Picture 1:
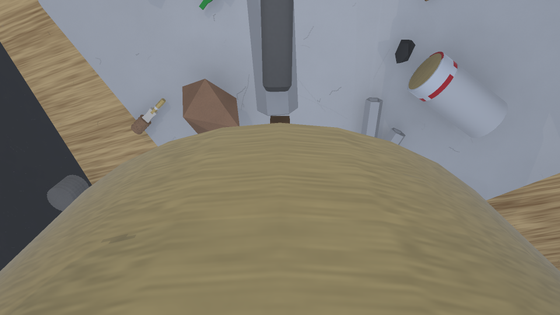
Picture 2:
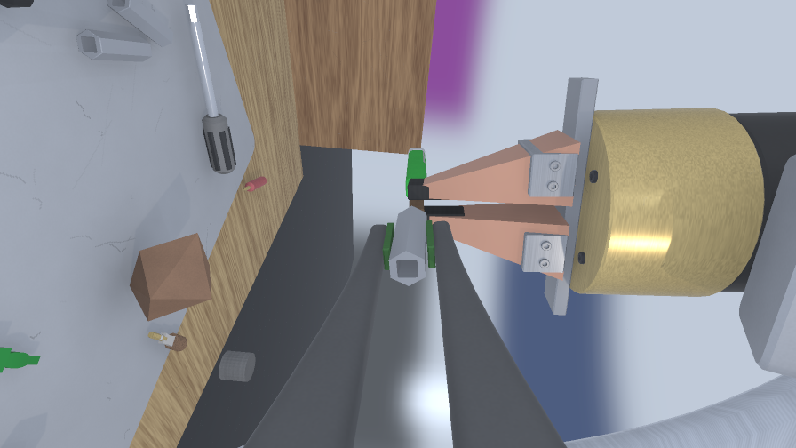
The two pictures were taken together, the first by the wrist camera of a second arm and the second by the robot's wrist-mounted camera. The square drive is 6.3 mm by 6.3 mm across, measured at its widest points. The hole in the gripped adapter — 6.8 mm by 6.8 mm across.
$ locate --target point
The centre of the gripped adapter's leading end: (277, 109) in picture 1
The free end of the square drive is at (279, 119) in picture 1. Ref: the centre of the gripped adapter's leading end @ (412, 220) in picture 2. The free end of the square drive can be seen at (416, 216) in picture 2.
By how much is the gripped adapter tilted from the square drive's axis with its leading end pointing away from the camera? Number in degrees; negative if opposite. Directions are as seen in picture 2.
-4
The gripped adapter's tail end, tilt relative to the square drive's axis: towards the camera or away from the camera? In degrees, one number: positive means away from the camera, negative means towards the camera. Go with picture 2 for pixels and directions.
4
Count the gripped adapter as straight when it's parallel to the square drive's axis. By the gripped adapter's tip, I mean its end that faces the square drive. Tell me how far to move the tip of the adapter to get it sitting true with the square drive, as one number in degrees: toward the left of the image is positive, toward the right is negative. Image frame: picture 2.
2°
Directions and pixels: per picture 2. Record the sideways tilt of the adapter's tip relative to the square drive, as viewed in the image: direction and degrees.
Right, 2°
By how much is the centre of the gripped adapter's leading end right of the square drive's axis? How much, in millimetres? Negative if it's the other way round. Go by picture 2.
-1.5
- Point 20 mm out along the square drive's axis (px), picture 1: (279, 56)
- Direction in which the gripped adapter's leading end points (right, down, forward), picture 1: [0.06, 0.90, 0.43]
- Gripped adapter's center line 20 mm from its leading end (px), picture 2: (410, 243)
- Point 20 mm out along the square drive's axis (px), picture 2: (416, 235)
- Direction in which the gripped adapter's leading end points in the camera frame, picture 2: [0.08, -0.42, 0.90]
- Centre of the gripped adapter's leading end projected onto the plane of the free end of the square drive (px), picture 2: (412, 218)
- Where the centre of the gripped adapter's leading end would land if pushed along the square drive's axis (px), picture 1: (277, 117)
